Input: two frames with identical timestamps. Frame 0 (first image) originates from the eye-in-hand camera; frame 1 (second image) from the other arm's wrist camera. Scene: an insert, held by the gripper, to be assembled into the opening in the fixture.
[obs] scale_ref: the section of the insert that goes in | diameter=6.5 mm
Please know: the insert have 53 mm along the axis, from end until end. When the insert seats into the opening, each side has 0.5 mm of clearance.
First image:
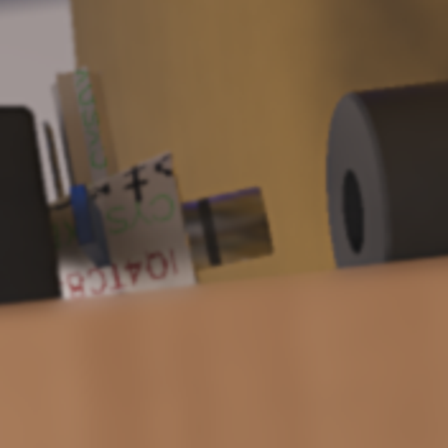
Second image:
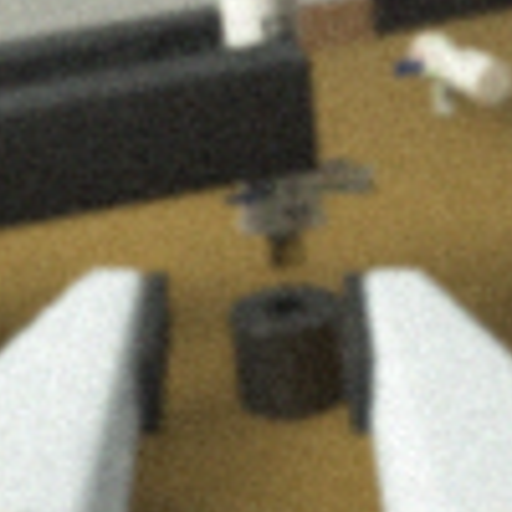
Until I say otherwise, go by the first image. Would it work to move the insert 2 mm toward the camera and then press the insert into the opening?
Not yet. Swing the insert's back end 6° up in the image and 8° toward the camera, pivoting on its tip. Then make that move, and guide it straight in.
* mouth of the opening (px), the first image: (353, 212)
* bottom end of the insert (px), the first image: (266, 220)
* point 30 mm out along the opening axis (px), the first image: (20, 250)
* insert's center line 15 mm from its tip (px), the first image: (105, 254)
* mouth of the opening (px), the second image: (285, 305)
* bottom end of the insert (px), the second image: (287, 265)
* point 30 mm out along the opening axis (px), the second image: (268, 146)
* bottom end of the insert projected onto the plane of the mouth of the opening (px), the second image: (291, 302)
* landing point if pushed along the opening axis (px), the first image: (348, 210)
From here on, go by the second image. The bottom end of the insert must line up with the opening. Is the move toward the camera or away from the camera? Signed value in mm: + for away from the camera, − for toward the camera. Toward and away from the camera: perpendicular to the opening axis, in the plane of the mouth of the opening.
-1
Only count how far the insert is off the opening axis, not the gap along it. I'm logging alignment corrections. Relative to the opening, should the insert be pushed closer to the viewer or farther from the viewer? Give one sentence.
It should be pushed closer to the viewer.
